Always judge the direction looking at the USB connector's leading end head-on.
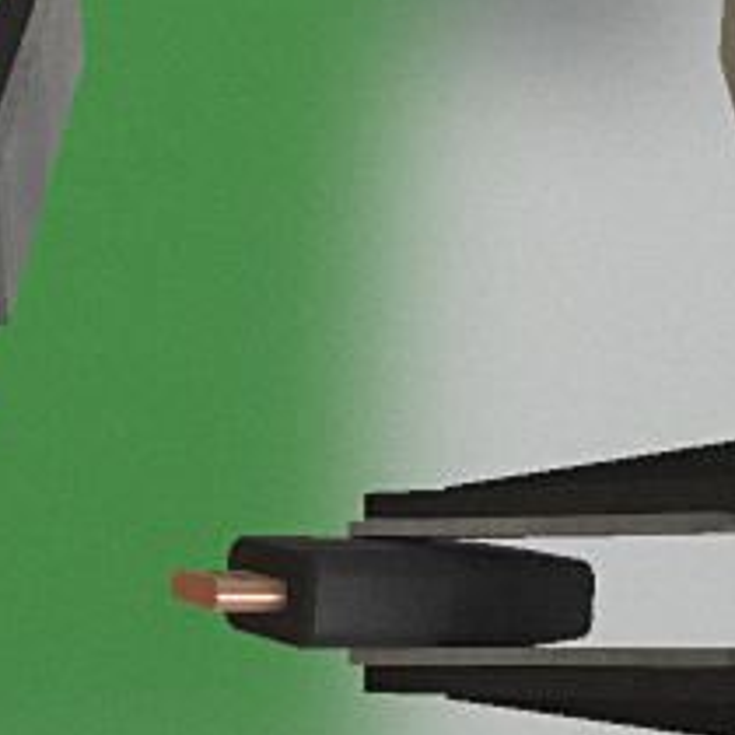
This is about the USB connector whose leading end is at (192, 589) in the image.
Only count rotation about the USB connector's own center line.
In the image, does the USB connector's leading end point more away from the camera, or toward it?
toward
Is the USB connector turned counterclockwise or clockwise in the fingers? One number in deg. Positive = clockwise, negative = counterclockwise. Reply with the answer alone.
8
